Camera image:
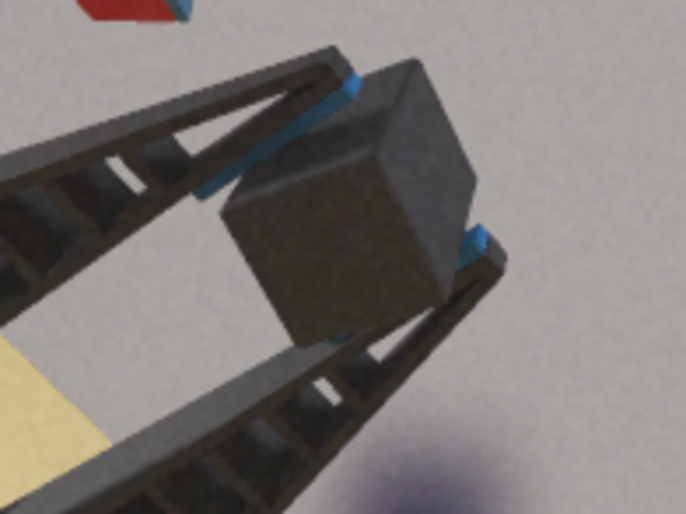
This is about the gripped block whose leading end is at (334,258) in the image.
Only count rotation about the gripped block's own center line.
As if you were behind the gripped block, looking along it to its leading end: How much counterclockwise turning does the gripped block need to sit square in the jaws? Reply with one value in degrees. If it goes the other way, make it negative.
-13.6
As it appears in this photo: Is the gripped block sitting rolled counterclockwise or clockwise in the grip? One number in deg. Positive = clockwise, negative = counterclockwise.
13.6
